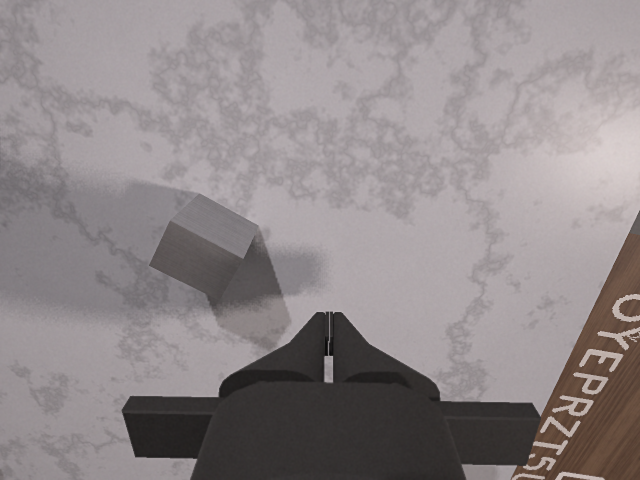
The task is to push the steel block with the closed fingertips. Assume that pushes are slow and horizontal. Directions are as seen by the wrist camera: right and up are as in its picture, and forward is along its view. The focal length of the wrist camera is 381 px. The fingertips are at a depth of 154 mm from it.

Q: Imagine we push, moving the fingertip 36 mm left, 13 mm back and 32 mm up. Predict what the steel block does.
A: It slides, and turns counterclockwise by about 35° (seen from above).
